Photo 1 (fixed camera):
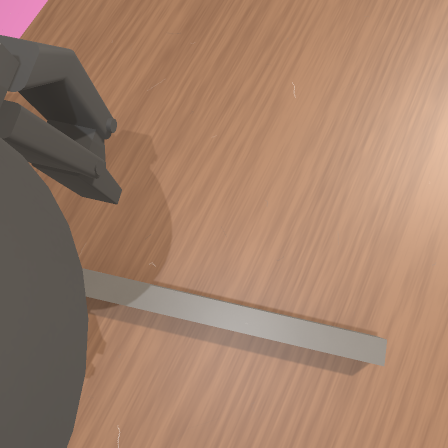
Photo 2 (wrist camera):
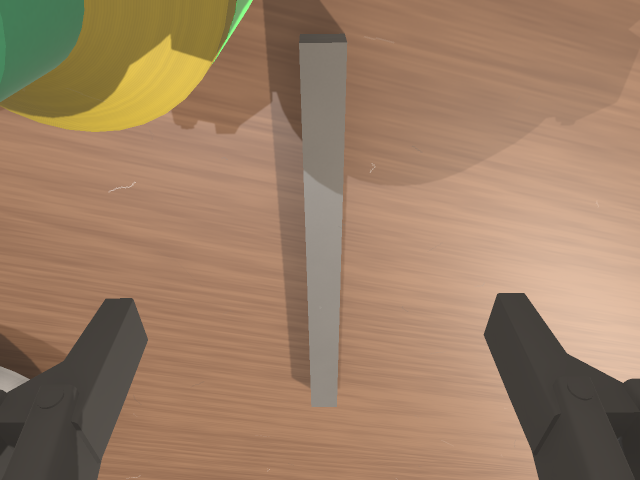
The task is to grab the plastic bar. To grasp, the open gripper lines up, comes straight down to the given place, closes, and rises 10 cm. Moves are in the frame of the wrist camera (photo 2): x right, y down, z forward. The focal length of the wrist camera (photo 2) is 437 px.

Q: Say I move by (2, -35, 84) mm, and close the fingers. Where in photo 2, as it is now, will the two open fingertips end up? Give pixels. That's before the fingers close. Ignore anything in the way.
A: (222, 207) and (422, 205)

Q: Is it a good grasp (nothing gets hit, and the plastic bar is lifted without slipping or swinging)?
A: Yes

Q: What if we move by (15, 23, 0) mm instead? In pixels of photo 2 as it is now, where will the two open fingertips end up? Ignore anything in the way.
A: (199, 408) and (548, 402)

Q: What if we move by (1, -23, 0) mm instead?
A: (144, 232) and (493, 228)

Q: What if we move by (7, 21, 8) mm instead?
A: (177, 390) and (502, 385)

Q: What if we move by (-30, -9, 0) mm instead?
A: (26, 286) and (376, 281)
